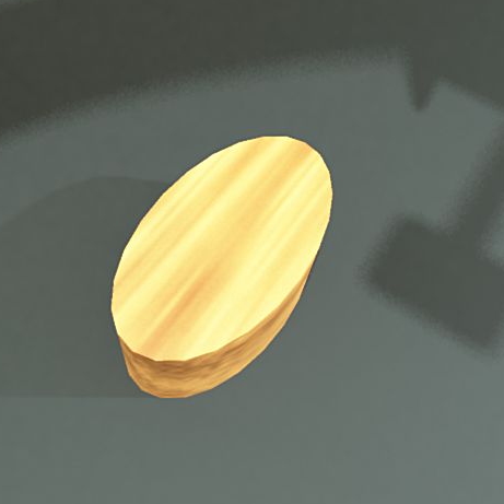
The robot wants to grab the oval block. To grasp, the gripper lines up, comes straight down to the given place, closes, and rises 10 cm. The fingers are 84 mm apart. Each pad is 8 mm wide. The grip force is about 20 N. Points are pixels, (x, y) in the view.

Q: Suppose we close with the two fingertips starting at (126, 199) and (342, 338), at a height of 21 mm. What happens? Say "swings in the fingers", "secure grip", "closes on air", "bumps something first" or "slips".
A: secure grip
